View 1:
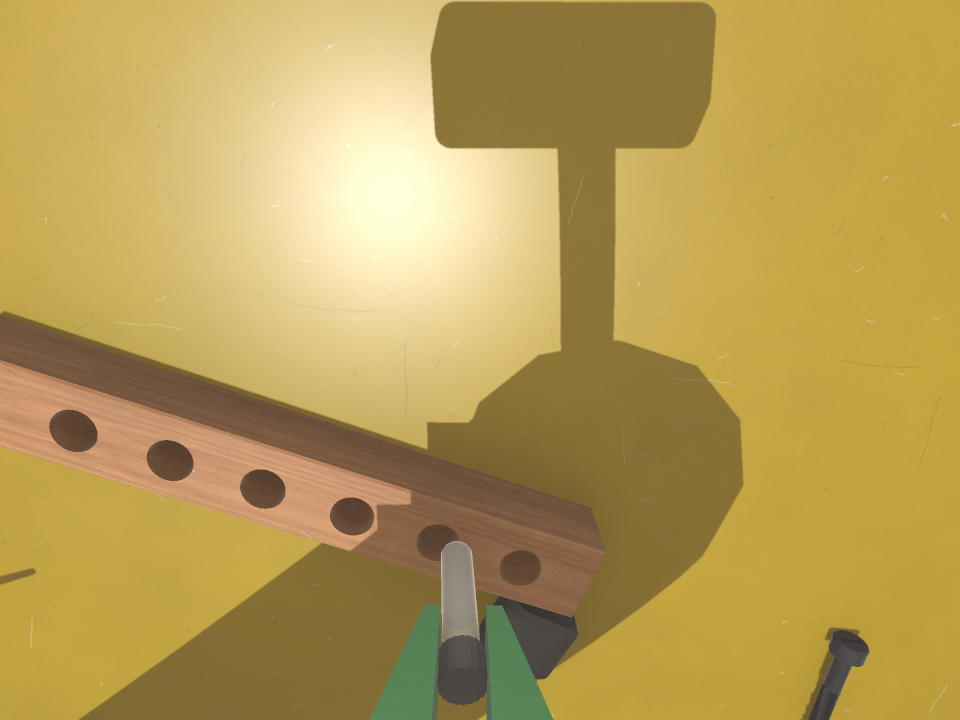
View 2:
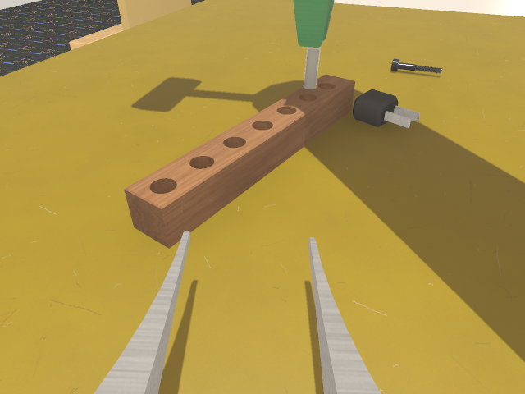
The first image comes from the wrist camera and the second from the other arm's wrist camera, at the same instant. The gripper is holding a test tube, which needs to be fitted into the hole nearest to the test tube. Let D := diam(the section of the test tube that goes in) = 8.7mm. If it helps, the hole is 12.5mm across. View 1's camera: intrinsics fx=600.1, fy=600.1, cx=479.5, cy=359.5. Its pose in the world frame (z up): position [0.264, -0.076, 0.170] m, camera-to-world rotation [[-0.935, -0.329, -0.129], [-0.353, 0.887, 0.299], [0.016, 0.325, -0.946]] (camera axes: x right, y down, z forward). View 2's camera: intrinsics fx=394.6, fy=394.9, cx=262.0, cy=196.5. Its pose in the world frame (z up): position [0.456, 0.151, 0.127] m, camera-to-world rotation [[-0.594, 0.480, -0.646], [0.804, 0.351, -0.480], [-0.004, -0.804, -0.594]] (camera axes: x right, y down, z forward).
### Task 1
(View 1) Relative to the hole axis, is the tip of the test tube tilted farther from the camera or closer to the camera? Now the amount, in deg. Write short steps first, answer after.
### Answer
If it were straight, the test tube would be seen about 37° from end-on
It's seen about 38° from end-on
Its back end leans 38 - 37 = 1° farther from the camera, so its tip points closer to the camera
So: closer, 1°
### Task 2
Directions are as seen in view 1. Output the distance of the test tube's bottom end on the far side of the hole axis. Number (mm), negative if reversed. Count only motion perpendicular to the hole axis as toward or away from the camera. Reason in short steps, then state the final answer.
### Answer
View 1: tip at (456, 552), hole at (437, 542)
View 2: tip at (309, 87), hole at (307, 97)
Let g be the gap along the axis, d the offset away from view 1's camera, and s the offset to the right in view 1
s ≈ 5.4 mm
In view 1 it looks 2.3 mm out along the axis: 0.59 g + 0.81 d - 0.02 s = 2.3
In view 2 it looks 6.5 mm out along the axis: 0.93 g - 0.08 d + 0.37 s = 6.5
Solving: g = 4.8 mm, d = -0.5 mm
So: -0.5
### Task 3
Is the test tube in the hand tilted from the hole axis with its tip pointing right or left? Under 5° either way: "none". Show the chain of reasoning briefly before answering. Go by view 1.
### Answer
Tip at (456, 552)
30 mm back along its center line: (460, 636)
If it were straight, that would be at (453, 633)
The difference has a component of 7.2 px right
At about 4.3 px/mm, that's 7.2 / 4.3 = 1.7 mm
Its back end leans asin(1.7 / 30) = 3° that way, so its tip points left
So: none
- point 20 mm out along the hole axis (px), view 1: (434, 590)
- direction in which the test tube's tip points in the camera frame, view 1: [-0.07, -0.35, 0.93]
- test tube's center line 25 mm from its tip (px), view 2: (313, 48)
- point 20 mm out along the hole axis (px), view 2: (310, 67)
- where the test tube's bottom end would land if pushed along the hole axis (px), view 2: (309, 94)
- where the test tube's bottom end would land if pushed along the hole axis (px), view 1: (456, 542)
